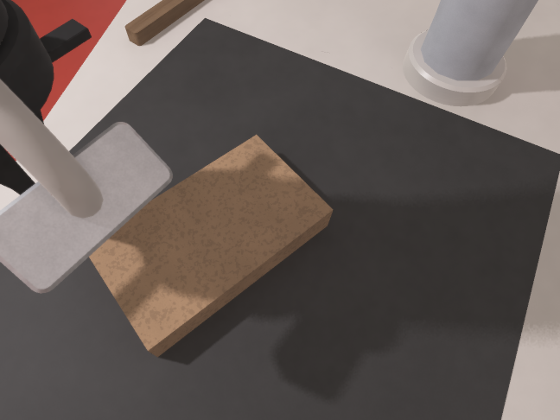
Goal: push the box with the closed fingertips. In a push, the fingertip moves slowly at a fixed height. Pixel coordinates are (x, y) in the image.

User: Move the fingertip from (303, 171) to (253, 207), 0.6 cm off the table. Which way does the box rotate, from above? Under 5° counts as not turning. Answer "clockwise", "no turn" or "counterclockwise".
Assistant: no turn
